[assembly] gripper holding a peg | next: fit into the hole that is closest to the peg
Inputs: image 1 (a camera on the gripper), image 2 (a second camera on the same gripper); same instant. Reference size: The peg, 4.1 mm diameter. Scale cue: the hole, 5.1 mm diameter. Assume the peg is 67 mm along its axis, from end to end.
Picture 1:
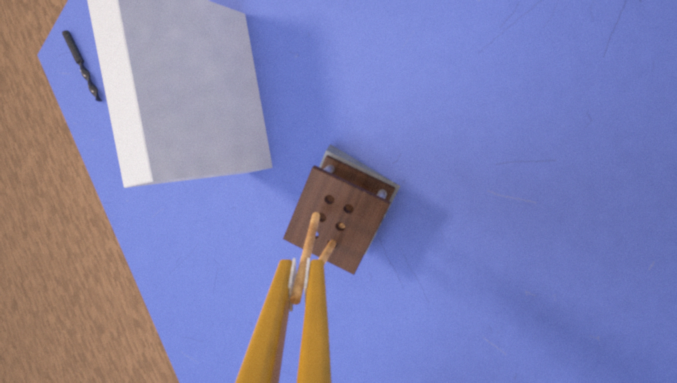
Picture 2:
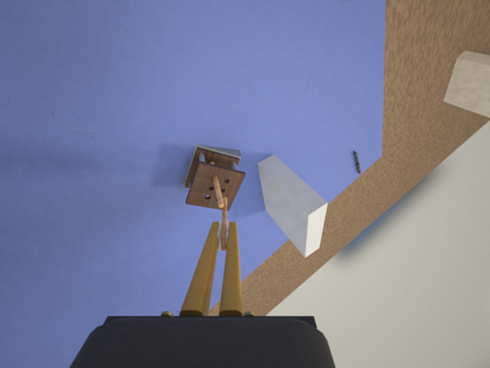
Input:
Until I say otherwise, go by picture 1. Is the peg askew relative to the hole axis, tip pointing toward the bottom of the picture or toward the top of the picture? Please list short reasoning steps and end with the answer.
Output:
Tip at (316, 215)
50 mm back along its center line: (301, 273)
If it were straight, that would be at (282, 256)
The difference has a component of 16.2 px toward the bottom of the picture
At about 2.23 px/mm, that's 16.2 / 2.23 = 7.3 mm
Its rear end leans asin(7.3 / 50) = 8° that way, so its tip points toward the top of the picture
Answer: Up
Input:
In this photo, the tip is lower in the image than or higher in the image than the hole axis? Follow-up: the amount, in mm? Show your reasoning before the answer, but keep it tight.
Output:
Tip at (316, 215), hole at (321, 217)
Gap along the axis ≈ 7.4 mm
Pushed straight in, it lands at (320, 210)
Its miss has a component of 6.8 px toward the top of the picture
Scale that way ≈ 1.75 px/mm
Offset = 6.8 / 1.75 = 3.9 mm
Answer: 3.9 mm higher
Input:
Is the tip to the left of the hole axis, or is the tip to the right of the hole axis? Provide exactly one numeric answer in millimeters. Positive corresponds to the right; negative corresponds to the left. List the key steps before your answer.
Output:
Tip at (316, 215), hole at (321, 217)
Gap along the axis ≈ 7.4 mm
Pushed straight in, it lands at (320, 210)
Its miss has a component of 1.2 px to the left
Scale that way ≈ 1.79 px/mm
Offset = 1.2 / 1.79 = 0.7 mm
Answer: -0.7
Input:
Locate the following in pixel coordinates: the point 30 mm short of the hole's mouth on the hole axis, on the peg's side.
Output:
(304, 239)
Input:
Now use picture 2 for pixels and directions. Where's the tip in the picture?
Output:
(224, 198)
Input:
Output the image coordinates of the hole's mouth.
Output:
(222, 190)
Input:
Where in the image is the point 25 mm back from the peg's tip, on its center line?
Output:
(224, 213)
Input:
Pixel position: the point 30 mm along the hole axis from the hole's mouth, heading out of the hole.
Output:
(227, 211)
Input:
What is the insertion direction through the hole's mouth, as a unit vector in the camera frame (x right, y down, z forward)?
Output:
[-0.23, -0.57, 0.79]
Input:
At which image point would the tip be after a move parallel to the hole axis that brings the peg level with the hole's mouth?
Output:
(223, 193)
